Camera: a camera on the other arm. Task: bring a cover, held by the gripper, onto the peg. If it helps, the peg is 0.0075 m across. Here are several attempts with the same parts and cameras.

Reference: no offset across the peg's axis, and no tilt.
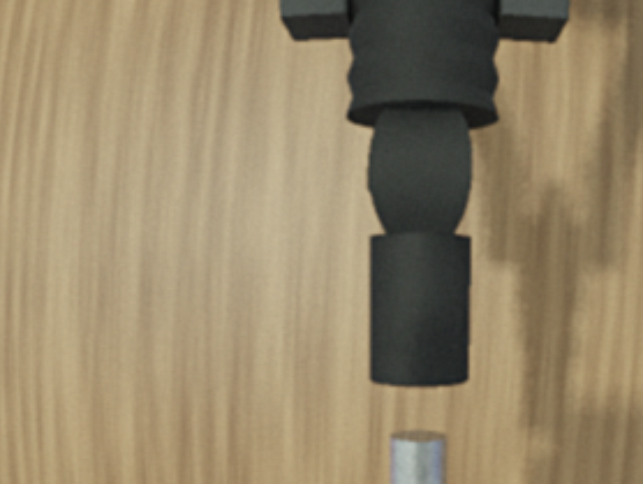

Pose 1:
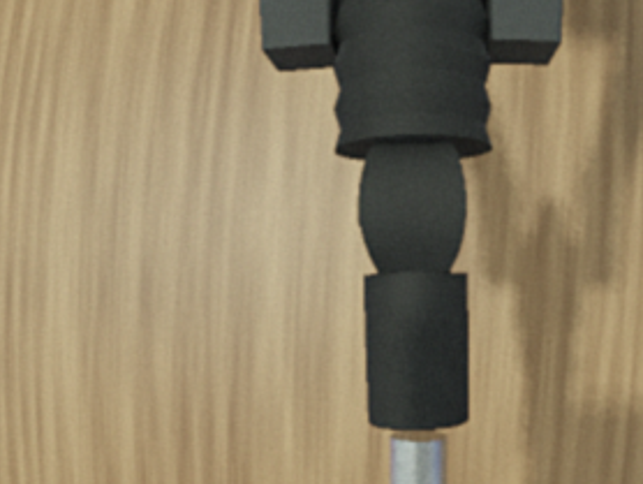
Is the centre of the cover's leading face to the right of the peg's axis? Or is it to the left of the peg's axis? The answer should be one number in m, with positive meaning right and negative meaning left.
0.0000
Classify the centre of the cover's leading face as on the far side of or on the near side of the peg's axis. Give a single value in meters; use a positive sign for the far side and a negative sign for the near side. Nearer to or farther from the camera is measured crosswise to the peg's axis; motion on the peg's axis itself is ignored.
-0.0029
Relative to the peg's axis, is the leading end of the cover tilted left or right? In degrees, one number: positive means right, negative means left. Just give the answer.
1.7
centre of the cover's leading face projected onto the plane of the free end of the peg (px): (418, 440)

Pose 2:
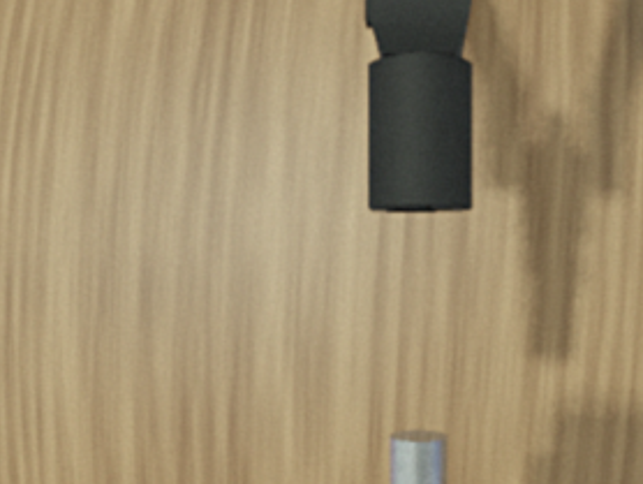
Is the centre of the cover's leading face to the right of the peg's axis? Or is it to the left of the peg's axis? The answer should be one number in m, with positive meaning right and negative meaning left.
0.0000
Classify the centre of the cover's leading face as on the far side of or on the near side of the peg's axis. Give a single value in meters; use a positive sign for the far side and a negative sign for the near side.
-0.0019
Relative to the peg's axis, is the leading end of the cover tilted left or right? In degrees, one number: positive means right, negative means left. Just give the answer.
1.1
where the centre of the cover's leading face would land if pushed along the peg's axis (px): (418, 439)

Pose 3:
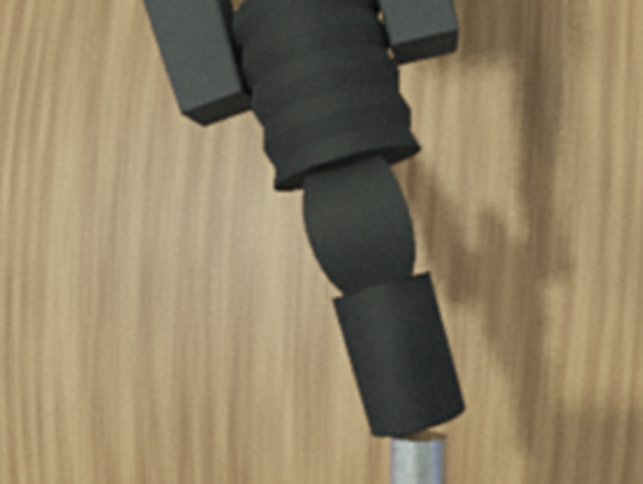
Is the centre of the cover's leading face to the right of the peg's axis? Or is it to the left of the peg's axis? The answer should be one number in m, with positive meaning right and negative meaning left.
0.0000
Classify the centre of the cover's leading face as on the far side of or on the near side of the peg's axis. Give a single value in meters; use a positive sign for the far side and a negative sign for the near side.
0.0002
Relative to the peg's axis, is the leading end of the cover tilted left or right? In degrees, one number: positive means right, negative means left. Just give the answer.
15.7
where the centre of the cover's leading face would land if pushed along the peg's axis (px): (418, 435)

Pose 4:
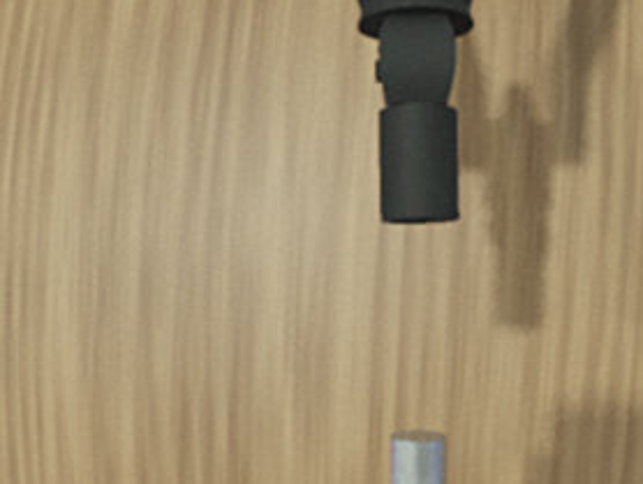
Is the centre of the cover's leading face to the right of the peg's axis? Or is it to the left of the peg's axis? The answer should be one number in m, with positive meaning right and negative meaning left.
-0.0001
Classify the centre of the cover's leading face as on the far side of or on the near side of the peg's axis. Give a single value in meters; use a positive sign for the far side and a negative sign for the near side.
0.0267
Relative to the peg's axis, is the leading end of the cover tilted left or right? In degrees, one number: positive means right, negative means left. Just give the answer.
2.1
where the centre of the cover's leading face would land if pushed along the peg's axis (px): (418, 401)

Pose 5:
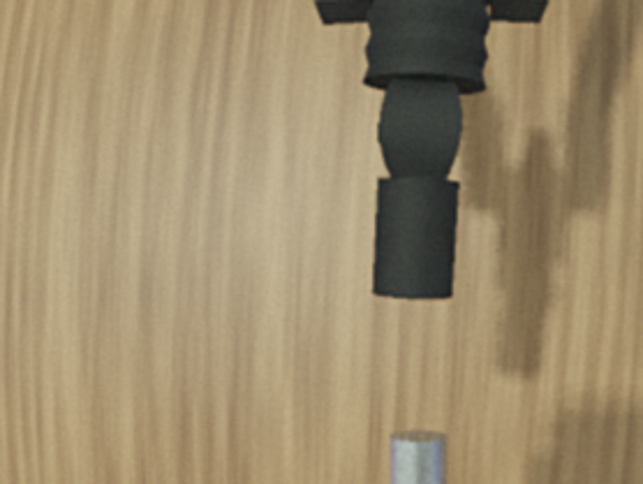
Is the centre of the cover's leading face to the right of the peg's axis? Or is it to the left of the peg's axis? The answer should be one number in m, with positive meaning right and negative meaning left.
-0.0011
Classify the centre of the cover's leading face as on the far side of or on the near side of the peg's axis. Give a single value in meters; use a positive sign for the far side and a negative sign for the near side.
0.0235
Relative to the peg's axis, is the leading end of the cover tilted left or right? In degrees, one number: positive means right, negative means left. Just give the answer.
-2.4
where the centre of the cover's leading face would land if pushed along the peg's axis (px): (411, 404)

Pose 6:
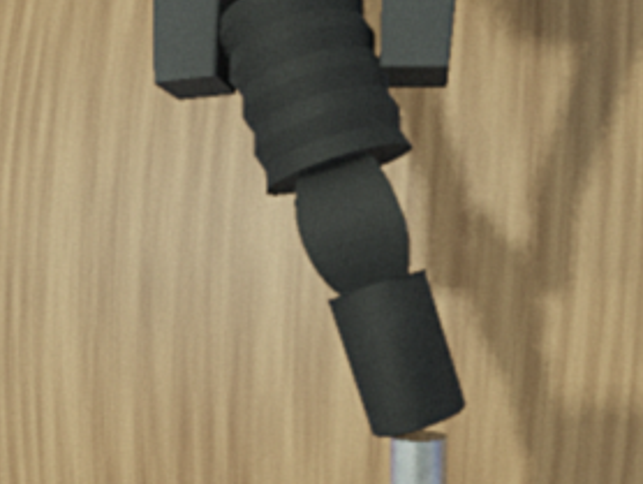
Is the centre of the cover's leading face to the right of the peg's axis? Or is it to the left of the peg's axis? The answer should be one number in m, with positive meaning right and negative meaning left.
0.0001
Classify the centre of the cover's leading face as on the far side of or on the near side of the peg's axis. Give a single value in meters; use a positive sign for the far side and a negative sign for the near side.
0.0001
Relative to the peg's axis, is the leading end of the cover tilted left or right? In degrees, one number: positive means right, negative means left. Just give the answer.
17.8
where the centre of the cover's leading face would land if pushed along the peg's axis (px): (419, 435)

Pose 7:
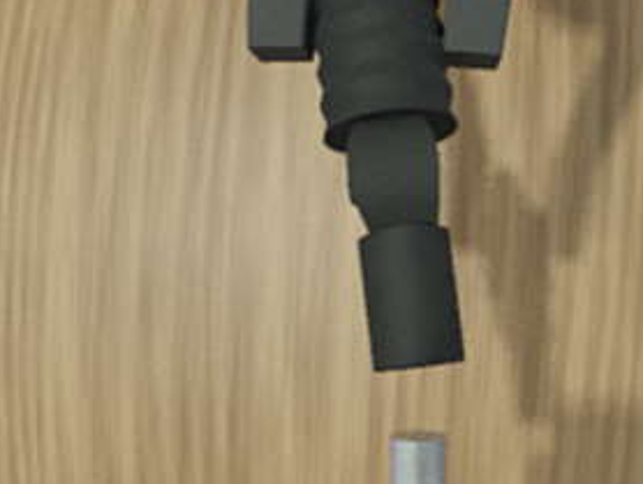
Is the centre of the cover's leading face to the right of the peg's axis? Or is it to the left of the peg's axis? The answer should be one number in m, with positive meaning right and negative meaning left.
0.0000
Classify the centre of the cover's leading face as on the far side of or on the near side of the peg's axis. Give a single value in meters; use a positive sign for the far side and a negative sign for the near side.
0.0067
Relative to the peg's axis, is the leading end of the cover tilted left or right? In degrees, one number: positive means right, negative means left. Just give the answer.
7.5
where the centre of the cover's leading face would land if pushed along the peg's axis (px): (419, 425)
